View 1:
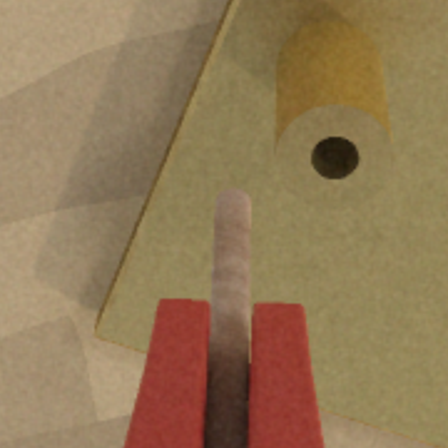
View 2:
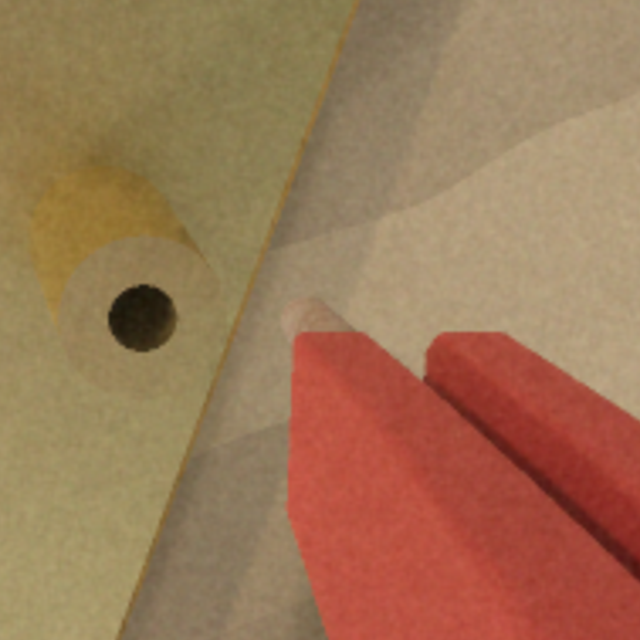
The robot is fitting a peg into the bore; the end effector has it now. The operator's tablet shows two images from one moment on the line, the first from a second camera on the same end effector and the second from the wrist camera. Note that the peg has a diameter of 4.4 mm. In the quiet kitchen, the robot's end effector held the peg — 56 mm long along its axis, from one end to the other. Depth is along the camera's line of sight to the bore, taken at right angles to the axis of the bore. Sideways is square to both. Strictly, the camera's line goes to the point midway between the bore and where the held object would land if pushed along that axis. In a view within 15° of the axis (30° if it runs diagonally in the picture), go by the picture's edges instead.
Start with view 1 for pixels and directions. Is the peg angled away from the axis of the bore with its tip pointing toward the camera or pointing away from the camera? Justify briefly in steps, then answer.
If it were straight, the peg would be seen about 29° from end-on
It's seen about 35° from end-on
Its tail end leans 35 - 29 = 6° away from the camera, so its tip points toward the camera
Answer: Toward
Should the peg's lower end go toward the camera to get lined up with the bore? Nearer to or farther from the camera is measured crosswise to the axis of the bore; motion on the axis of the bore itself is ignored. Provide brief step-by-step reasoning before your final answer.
View 1: tip at (233, 201), bore at (335, 158)
View 2: tip at (306, 320), bore at (142, 318)
Let g be the gap along the axis, d the offset away from view 1's camera, and s the offset to the right in view 1
s ≈ -12.6 mm
In view 1 it looks 4.4 mm out along the axis: 0.46 g + 0.89 d + 0.06 s = 4.4
In view 2 it looks 6.1 mm out along the axis: 0.32 g - 0.87 d - 0.37 s = 6.1
Solving: g = 8.4 mm, d = 1.4 mm
Answer: Yes
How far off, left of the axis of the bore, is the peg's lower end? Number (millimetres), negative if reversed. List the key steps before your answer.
Tip at (233, 201), bore at (335, 158)
Gap along the axis ≈ 8.3 mm
Pushed straight in, it lands at (234, 170)
Its miss has a component of 100.5 px left
Scale that way ≈ 7.96 px/mm
Offset = 100.5 / 7.96 = 12.6 mm
Answer: 12.6
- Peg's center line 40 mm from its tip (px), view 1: (226, 425)
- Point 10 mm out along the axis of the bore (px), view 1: (337, 196)
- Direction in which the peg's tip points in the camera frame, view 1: [-0.04, -0.55, 0.83]
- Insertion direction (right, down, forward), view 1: [-0.04, -0.47, 0.88]
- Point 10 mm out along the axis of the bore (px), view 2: (160, 353)
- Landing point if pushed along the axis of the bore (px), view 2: (285, 292)
